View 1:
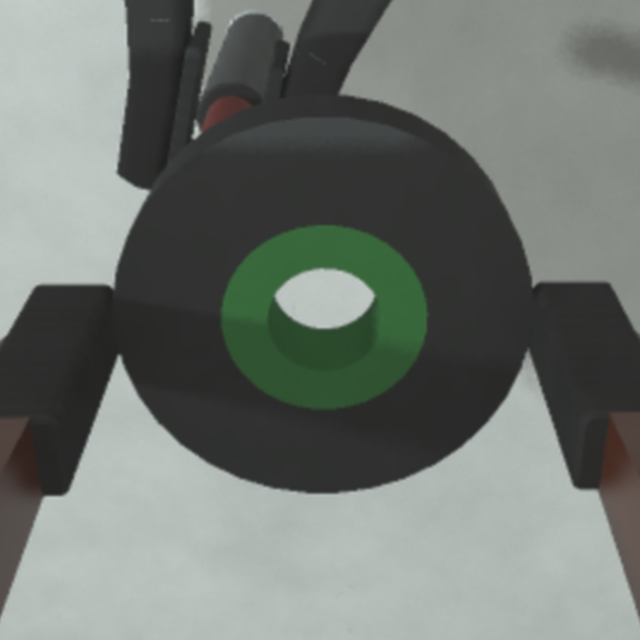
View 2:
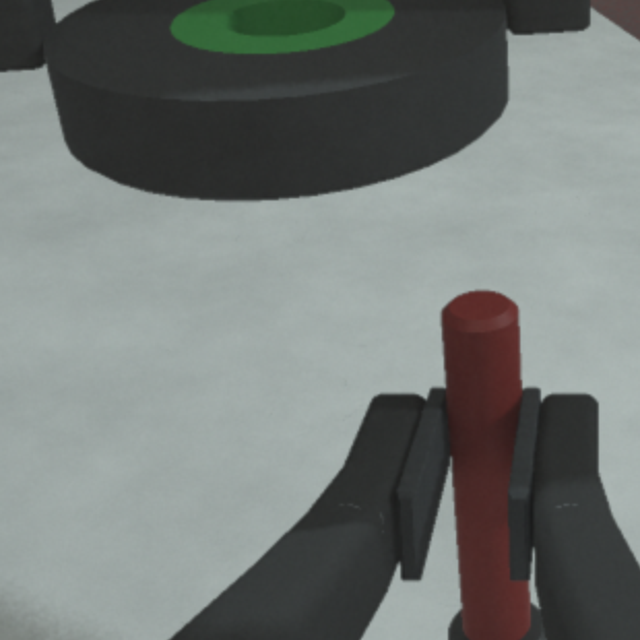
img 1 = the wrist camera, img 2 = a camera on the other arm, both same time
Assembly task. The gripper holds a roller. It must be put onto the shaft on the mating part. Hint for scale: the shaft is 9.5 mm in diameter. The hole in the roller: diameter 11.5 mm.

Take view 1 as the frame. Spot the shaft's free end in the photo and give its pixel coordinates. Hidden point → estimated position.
[198, 238]
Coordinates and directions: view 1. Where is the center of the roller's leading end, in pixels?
[324, 281]
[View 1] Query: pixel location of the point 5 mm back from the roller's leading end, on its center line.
[324, 301]
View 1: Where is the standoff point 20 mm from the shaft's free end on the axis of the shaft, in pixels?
[177, 310]
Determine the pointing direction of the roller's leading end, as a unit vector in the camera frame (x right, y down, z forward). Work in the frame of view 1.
[-0.04, -0.39, 0.92]
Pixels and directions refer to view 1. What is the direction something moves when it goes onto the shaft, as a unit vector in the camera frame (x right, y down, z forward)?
[-0.03, -0.45, 0.89]
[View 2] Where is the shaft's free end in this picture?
[479, 304]
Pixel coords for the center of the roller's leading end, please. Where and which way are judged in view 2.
[296, 107]
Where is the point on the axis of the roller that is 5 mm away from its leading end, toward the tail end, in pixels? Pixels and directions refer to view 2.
[290, 59]
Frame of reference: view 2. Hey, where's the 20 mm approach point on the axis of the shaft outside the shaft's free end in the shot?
[471, 150]
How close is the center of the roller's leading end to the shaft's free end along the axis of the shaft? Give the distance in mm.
29.9 mm
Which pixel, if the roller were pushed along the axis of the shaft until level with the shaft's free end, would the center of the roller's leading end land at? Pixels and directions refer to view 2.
[327, 364]
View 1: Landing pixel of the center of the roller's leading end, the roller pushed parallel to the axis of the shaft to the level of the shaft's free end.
[327, 177]
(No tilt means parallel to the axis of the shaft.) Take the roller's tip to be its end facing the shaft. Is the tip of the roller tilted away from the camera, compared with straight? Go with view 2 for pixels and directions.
Yes
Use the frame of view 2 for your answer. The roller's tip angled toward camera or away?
away
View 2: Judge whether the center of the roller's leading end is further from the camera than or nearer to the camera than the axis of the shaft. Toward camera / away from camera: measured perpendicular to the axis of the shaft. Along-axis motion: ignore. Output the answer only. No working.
Nearer
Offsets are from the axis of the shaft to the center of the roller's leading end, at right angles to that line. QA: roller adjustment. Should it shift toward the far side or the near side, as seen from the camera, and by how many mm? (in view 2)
Far side, 9.9 mm
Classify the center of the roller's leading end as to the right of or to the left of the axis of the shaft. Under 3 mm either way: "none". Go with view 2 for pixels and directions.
Left
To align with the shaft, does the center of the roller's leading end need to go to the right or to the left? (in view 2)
Right
